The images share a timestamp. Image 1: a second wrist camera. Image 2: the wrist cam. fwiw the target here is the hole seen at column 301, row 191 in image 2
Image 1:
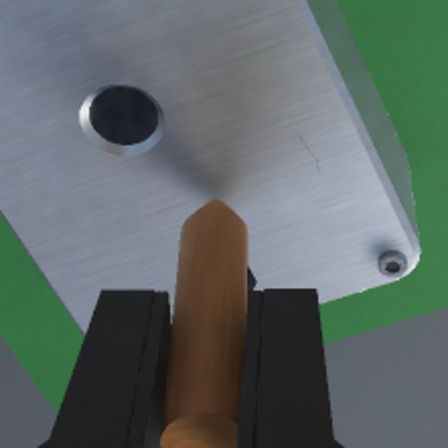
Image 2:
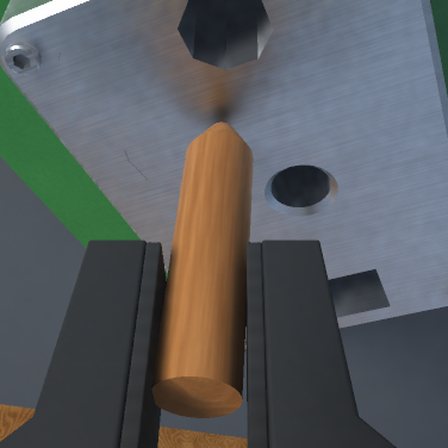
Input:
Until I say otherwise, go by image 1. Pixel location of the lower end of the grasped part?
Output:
(215, 209)
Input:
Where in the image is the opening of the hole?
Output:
(122, 120)
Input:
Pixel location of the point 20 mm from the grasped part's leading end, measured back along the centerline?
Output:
(211, 291)
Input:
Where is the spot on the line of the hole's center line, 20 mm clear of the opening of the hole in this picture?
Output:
(100, 195)
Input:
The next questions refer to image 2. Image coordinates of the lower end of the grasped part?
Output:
(222, 131)
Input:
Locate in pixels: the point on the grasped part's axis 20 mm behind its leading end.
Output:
(213, 220)
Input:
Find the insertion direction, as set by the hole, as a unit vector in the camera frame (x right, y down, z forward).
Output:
[0.00, -0.76, 0.64]
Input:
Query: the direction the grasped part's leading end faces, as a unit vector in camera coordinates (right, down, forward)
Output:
[0.05, -0.77, 0.64]
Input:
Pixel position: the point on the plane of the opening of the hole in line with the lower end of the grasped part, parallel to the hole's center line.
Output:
(222, 123)
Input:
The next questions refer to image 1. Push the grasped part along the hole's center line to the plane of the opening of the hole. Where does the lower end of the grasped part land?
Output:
(216, 201)
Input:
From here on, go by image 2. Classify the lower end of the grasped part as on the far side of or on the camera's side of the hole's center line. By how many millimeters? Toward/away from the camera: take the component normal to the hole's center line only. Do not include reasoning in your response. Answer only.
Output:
17 mm to the camera's side
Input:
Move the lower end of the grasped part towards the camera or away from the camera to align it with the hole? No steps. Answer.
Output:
away
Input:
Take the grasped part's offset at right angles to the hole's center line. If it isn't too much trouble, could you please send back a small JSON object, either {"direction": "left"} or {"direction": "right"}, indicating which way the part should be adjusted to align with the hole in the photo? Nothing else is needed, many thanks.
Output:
{"direction": "right"}
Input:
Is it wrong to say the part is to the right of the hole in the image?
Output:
Yes
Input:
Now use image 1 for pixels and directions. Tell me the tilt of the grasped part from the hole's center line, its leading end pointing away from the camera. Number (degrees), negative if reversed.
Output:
1
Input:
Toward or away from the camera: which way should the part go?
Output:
Toward the camera
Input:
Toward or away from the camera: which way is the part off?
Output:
Away from the camera
